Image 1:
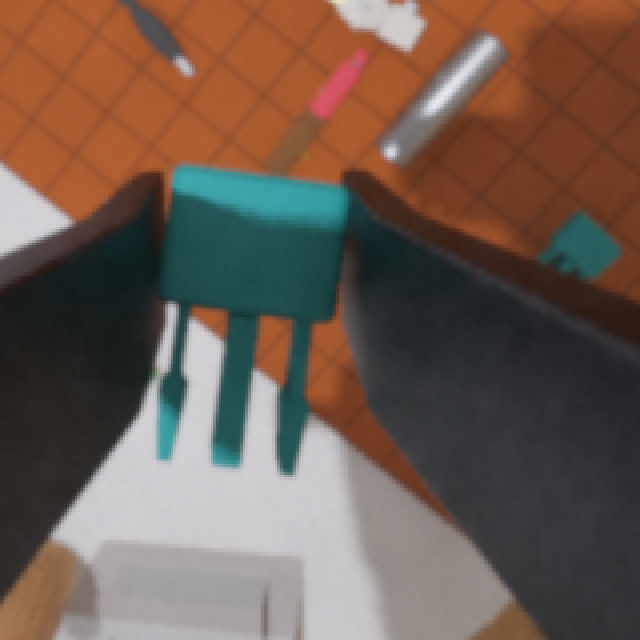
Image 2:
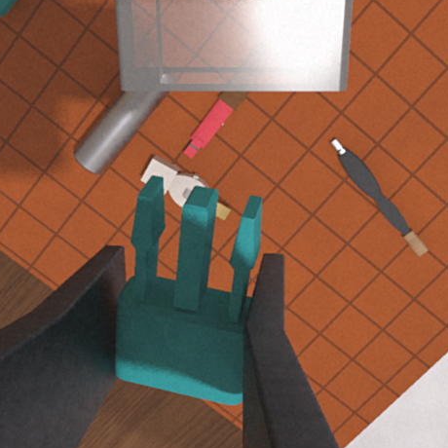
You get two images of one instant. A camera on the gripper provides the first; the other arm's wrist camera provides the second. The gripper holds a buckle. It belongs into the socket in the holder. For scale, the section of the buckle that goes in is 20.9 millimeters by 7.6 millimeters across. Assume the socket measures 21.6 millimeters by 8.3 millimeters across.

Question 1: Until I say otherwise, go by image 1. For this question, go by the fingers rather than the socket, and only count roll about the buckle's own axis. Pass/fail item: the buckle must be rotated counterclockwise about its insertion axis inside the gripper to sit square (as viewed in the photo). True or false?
False
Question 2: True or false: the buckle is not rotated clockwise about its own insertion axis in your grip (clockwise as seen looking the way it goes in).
True
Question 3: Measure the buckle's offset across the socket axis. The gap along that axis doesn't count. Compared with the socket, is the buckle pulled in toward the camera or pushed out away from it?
Pulled in
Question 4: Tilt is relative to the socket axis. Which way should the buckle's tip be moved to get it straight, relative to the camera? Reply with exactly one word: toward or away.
away
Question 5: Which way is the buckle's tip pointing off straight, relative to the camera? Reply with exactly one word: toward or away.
toward
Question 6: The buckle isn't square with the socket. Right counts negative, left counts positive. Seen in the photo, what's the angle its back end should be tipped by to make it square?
8°
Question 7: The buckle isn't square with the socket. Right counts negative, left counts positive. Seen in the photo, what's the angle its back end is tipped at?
-8°
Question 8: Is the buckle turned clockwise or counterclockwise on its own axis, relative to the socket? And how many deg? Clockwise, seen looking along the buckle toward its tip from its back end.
counterclockwise, 11°
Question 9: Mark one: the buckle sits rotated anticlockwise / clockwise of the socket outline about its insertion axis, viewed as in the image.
anticlockwise
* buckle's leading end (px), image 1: x=224, y=459
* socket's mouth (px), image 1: x=189, y=583
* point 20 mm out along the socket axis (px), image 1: x=188, y=444
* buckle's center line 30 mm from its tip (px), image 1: x=253, y=241
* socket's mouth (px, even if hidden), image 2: x=233, y=78
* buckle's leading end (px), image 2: x=201, y=196
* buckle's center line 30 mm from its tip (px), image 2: x=186, y=339
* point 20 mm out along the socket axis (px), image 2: x=233, y=203
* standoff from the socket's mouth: 18.6 mm
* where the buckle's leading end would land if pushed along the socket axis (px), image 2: x=198, y=79
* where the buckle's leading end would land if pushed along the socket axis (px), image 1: x=224, y=590
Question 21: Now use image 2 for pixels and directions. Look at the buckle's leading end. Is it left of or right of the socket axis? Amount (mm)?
left, 5.2 mm
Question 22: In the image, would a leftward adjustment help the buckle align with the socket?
No
